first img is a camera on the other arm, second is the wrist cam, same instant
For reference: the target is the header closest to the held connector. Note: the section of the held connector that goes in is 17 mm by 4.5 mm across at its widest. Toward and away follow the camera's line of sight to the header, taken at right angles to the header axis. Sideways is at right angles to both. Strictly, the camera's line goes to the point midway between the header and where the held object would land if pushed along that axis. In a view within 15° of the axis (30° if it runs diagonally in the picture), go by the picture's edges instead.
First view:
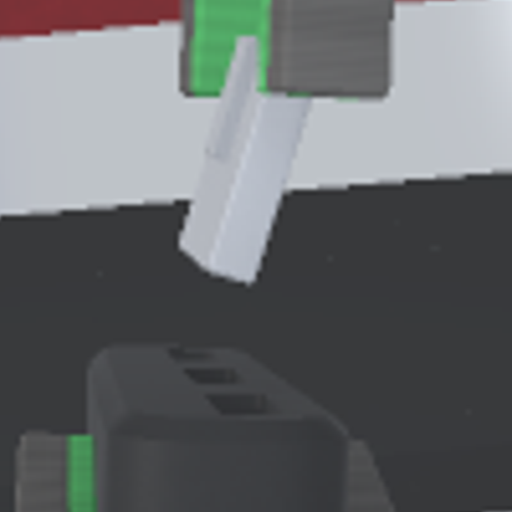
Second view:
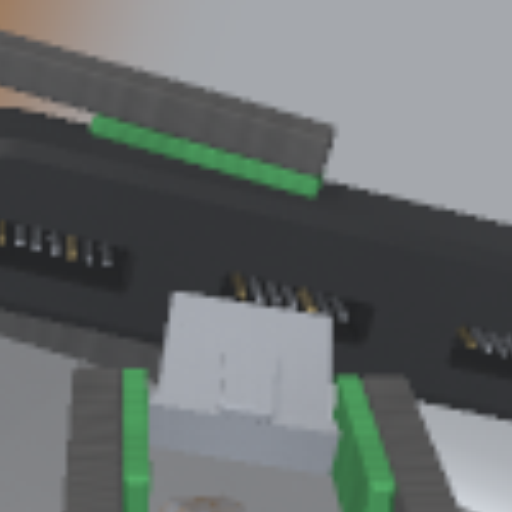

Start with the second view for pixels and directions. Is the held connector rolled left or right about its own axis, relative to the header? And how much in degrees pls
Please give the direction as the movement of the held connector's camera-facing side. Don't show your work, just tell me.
left, 6°
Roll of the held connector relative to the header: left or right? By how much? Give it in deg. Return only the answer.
left, 6°
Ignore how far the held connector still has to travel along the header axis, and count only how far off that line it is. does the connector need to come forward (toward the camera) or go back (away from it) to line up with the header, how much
back, 4.9 mm
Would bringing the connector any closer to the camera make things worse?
Yes
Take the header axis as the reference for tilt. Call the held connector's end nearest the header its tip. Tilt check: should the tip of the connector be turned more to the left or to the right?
left
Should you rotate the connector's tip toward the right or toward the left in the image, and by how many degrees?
Toward the left, 13°
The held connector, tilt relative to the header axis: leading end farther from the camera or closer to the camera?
closer
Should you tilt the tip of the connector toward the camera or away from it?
away
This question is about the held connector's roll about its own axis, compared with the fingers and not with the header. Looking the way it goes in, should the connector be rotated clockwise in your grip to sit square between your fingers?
No
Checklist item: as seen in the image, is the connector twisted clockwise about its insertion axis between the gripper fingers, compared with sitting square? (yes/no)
Yes
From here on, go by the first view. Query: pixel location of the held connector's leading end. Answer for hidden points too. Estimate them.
[213, 265]
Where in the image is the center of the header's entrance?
[214, 375]
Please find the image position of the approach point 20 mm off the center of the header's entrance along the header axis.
[219, 169]
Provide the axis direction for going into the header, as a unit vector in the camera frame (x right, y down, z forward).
[-0.03, 1.00, 0.00]
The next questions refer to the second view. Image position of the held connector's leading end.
[249, 320]
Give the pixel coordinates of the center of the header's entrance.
[295, 310]
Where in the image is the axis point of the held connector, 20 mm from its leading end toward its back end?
[240, 432]
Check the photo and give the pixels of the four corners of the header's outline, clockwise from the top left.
[225, 271], [377, 305], [364, 348], [213, 315]
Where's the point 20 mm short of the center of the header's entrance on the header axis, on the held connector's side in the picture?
[323, 372]
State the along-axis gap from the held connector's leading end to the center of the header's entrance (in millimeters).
10.9 mm
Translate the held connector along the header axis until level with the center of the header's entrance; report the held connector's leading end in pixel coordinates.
[238, 289]
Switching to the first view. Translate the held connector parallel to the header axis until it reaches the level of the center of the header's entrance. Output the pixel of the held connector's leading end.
[210, 381]
